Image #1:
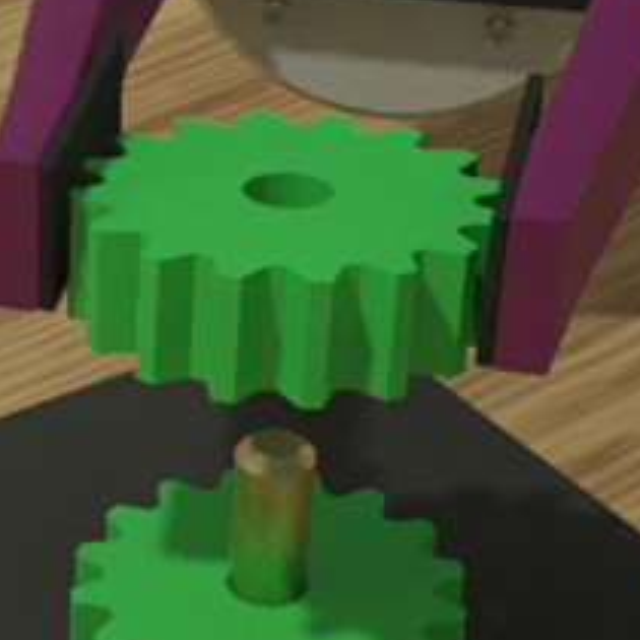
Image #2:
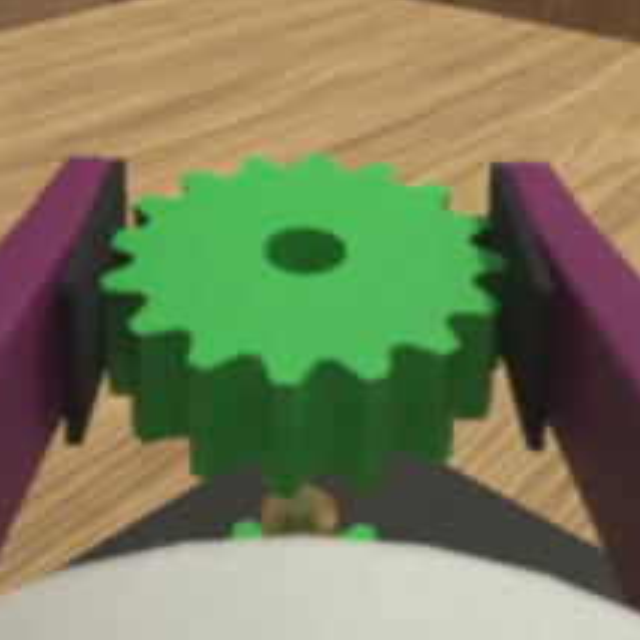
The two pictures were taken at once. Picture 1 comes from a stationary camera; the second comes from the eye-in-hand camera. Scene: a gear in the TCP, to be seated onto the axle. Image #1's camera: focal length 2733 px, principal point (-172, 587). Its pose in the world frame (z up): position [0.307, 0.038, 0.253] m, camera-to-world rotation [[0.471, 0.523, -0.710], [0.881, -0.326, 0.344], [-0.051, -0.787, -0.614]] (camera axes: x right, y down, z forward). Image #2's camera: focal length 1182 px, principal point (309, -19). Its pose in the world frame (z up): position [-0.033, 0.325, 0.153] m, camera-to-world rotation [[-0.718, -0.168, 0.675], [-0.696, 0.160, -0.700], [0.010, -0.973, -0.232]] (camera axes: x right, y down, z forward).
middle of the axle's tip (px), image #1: (276, 442)
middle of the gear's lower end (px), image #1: (279, 310)
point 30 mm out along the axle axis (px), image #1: (287, 246)
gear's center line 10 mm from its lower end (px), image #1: (284, 237)
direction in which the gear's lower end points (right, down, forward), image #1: [0.02, 0.86, 0.52]
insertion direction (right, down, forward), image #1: [0.05, 0.79, 0.61]
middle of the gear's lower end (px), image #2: (302, 351)
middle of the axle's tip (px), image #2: (299, 500)
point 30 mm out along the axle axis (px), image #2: (301, 306)
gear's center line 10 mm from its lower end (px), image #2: (304, 290)
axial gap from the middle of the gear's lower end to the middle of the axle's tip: 22.0 mm
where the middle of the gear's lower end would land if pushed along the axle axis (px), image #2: (301, 490)
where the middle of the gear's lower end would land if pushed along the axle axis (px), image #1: (271, 451)
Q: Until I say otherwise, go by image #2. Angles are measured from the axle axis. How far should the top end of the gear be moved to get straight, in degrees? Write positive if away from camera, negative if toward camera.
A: +6.9°
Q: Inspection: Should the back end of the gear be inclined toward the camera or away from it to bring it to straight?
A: The back end should be inclined 6.9° away from the camera.
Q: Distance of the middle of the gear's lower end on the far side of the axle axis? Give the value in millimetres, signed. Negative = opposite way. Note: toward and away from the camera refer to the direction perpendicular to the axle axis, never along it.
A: 2.2
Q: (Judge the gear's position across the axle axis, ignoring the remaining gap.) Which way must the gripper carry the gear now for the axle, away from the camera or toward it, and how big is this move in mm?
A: Toward the camera, 2.2 mm.
